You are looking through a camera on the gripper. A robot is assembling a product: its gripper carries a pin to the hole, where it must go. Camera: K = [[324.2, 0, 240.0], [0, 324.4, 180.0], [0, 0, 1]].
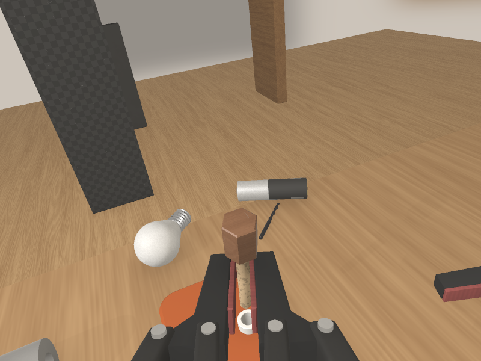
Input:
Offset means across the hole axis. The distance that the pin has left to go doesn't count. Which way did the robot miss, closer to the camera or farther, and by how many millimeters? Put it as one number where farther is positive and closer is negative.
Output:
+2.9 mm

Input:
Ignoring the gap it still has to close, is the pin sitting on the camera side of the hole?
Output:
No

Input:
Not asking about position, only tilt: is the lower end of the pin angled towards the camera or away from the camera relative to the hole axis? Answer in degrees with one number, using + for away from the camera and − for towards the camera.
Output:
10

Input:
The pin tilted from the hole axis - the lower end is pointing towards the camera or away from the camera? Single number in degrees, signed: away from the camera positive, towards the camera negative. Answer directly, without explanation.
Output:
10

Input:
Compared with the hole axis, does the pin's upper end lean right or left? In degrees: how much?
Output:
2 degrees right

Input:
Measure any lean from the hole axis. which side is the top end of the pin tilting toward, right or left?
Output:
right

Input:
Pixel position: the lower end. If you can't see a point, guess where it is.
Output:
[245, 303]

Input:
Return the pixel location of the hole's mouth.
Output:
[248, 318]

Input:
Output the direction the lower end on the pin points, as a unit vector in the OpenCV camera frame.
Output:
[0.05, 0.73, 0.68]

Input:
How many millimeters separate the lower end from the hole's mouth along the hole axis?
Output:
9.0 mm

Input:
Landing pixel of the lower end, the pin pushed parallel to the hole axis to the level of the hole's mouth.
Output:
[247, 313]

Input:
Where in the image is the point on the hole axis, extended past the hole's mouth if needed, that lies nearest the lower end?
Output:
[246, 308]
